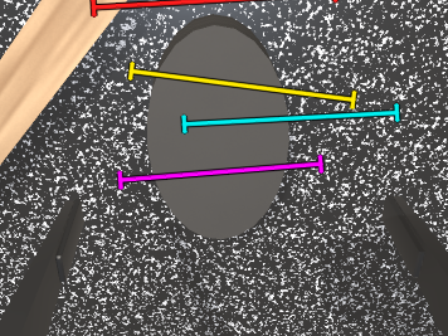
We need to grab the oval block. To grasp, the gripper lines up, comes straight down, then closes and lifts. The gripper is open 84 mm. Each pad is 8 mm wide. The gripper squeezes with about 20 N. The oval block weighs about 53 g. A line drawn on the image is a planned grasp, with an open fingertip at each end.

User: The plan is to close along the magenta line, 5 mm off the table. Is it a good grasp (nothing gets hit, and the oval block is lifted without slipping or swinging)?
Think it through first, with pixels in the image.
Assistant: Open fingertips: (120, 180) and (320, 163)
Way in: clear.
The fingers overlap it by 10 mm from their tips.
Width at the pads: 51 mm
Once gripped, the pads press on it about 15° from head-on.
Weight: about 53 g
Center of mass: (217, 135), 18 mm horizontally from the middle of where it's gripped
The pads can hold that.
Answer: Yes.
